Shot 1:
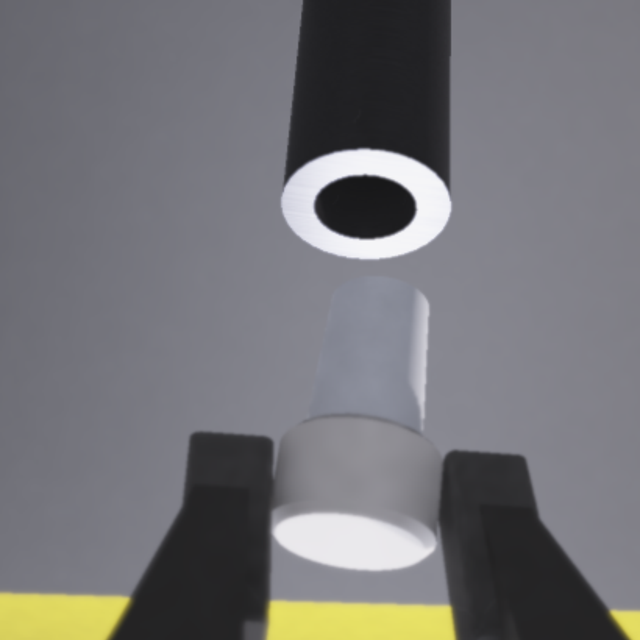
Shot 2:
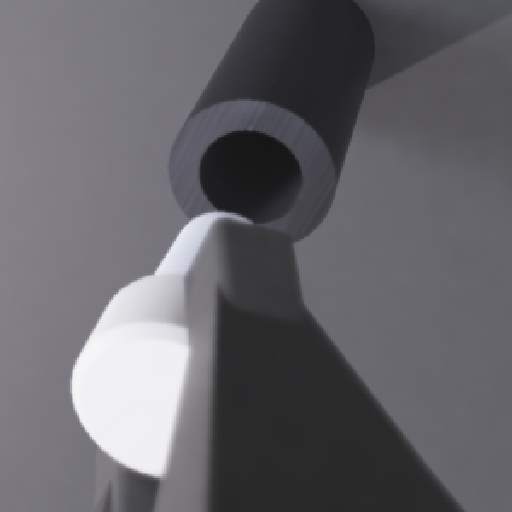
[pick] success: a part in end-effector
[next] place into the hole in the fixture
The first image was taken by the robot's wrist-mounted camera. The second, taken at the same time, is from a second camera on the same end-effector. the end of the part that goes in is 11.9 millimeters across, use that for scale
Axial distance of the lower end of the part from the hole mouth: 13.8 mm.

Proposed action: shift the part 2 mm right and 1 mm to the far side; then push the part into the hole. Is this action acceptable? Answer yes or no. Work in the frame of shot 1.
No. That move goes the wrong way. Tilt the part's back end 4 degrees right, pivoting on its tip. Shift the part 2 mm left and 1 mm to the far side. Then guide it straight in.
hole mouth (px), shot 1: (365, 208)
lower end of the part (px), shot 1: (380, 304)
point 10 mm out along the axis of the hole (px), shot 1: (361, 278)
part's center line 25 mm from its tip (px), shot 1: (353, 513)
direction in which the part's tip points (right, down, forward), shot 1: [0.15, -0.87, 0.47]
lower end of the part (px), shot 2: (223, 256)
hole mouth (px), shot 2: (250, 178)
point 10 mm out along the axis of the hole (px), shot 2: (231, 220)
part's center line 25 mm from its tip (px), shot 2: (168, 389)
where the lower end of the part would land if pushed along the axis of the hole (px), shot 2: (249, 195)
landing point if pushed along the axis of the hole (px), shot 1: (384, 205)
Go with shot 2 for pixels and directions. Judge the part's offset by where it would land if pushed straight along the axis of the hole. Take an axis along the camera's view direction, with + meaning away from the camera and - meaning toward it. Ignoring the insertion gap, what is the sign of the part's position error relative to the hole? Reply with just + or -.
+
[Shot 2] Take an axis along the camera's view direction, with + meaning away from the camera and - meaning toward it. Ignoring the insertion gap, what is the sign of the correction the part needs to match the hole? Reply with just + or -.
-
